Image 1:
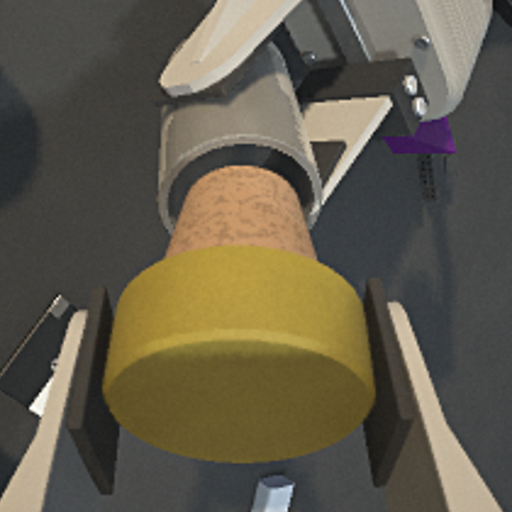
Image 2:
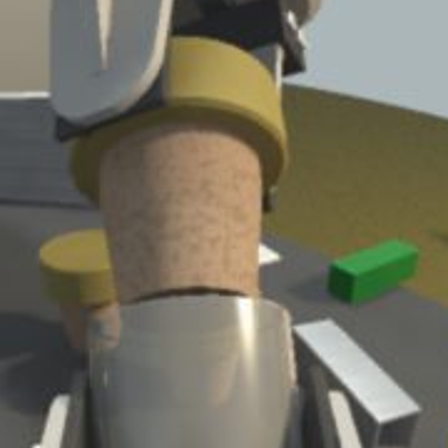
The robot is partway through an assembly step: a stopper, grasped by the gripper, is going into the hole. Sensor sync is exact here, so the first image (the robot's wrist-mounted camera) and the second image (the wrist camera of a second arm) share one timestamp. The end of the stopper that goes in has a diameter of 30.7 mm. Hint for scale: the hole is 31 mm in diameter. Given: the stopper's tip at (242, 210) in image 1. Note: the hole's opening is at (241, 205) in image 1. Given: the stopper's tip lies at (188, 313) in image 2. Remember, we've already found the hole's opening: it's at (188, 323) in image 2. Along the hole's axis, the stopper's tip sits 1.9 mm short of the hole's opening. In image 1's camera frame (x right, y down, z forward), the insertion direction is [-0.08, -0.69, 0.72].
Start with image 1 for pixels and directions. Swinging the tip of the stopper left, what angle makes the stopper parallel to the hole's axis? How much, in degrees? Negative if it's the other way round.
5
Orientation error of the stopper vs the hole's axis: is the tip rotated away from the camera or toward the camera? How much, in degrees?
Toward, 2 degrees
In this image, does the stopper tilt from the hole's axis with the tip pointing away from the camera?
No
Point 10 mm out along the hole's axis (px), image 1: (244, 237)
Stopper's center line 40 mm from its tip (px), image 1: (239, 379)
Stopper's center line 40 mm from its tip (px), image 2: (176, 129)
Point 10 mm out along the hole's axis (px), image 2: (184, 269)
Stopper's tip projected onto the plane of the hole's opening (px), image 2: (189, 323)
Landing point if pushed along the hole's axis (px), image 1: (241, 204)
